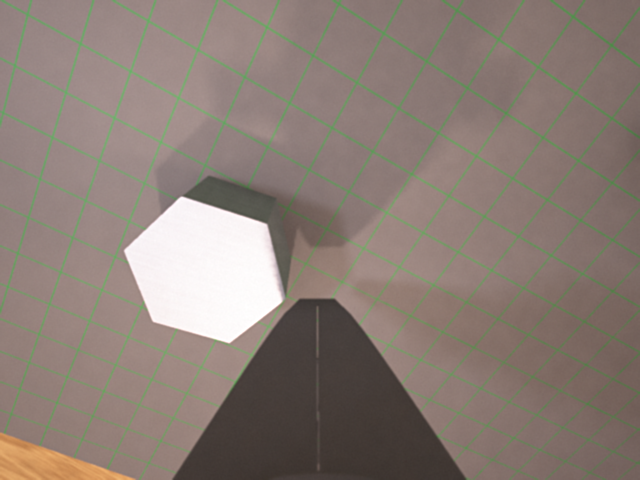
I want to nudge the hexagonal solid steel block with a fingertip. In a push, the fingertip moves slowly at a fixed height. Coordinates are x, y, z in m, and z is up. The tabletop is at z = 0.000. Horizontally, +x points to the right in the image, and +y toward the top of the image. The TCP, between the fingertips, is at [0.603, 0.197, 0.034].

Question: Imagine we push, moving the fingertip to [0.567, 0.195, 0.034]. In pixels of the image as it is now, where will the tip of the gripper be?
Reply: [240, 309]

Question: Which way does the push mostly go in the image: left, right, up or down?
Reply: left

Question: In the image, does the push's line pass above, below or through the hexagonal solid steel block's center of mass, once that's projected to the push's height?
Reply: Below it

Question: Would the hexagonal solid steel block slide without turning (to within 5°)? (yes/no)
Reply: no
